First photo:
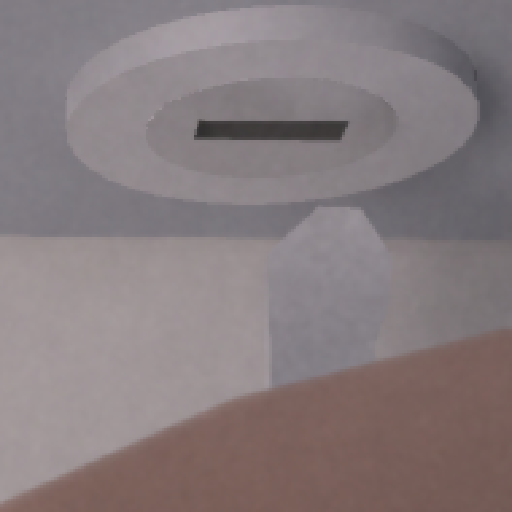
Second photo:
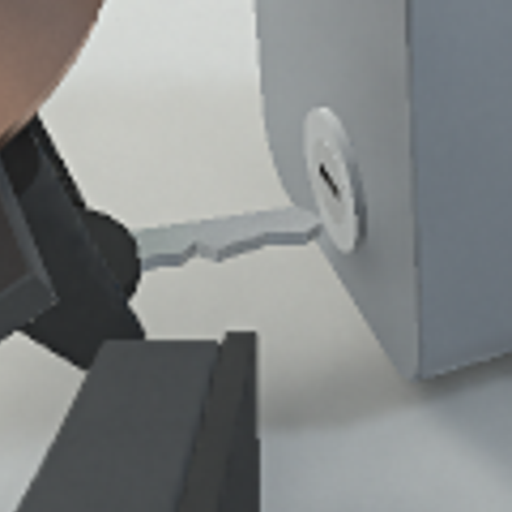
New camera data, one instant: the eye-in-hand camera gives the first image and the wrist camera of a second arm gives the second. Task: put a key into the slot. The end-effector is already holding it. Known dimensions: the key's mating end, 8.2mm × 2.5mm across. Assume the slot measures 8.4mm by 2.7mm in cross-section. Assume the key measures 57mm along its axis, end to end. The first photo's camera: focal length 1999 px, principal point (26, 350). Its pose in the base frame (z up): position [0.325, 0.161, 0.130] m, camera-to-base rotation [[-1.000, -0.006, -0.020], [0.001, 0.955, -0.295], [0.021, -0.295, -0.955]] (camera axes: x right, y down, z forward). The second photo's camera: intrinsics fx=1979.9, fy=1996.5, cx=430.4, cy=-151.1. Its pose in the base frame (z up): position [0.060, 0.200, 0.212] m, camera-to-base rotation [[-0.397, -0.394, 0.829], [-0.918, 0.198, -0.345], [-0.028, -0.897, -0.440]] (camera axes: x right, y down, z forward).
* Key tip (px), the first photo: (336, 217)
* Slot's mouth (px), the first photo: (270, 130)
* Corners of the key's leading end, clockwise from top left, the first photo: (318, 206), (361, 208), (353, 228), (312, 226)
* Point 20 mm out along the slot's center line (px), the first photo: (284, 474)
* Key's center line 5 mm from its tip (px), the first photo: (338, 295)
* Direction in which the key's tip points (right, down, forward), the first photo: [0.04, -0.92, 0.40]
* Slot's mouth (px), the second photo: (329, 181)
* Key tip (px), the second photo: (319, 224)
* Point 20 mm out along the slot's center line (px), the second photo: (210, 214)
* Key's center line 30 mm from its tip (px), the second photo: (133, 253)
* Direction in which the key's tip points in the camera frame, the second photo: [0.93, -0.08, 0.35]
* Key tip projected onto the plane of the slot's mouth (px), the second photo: (340, 218)
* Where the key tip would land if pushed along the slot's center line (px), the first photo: (333, 160)

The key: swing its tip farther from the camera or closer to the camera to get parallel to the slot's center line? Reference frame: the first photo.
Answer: Closer

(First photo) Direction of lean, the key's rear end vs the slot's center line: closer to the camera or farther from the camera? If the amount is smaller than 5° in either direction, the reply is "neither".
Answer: Closer

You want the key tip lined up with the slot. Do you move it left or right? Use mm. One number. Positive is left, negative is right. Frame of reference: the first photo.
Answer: 3.5

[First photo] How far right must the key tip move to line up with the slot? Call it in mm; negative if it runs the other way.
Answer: -3.5

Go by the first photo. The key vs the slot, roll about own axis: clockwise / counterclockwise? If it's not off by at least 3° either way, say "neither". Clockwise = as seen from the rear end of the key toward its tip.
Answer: neither

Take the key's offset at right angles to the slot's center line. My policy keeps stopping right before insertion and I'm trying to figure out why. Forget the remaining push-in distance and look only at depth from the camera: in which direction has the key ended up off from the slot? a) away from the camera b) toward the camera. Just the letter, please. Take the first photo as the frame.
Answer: a

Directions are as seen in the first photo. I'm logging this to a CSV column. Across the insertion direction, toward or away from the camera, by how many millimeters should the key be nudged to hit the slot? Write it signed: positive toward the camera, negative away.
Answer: 5.0
